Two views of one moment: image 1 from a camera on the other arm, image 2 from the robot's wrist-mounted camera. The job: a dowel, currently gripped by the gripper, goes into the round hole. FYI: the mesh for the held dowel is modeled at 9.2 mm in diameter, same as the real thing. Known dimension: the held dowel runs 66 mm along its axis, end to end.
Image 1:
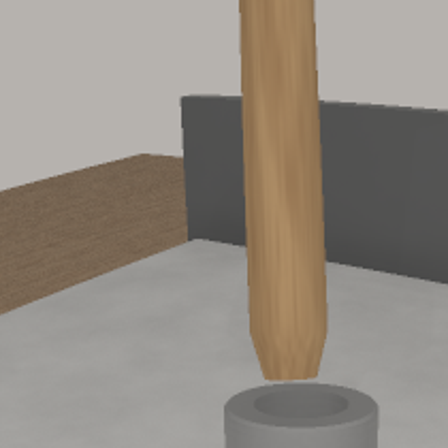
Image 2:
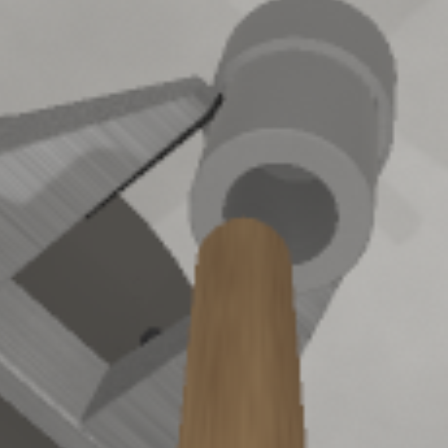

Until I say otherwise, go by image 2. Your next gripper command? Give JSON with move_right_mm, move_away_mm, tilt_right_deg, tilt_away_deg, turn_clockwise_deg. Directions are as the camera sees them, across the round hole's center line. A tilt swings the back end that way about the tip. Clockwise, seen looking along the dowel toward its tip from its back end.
{"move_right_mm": 2.9, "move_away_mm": -2.2, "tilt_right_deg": -4, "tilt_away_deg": 11, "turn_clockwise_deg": 0}
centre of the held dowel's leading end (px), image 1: [290, 378]
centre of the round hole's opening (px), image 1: [301, 403]
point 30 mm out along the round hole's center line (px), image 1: [301, 156]
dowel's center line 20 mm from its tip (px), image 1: [284, 209]
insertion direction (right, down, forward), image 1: [0.00, 0.97, 0.23]
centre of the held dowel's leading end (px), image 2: [243, 246]
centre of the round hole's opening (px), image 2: [280, 215]
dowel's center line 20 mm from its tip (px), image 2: [243, 317]
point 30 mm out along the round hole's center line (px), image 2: [248, 372]
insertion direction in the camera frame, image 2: [0.13, -0.40, 0.91]
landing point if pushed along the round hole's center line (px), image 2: [248, 227]
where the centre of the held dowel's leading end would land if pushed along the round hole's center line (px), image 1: [290, 411]
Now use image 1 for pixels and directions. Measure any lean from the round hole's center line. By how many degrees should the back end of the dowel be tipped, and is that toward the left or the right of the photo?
2.1°, toward the right.
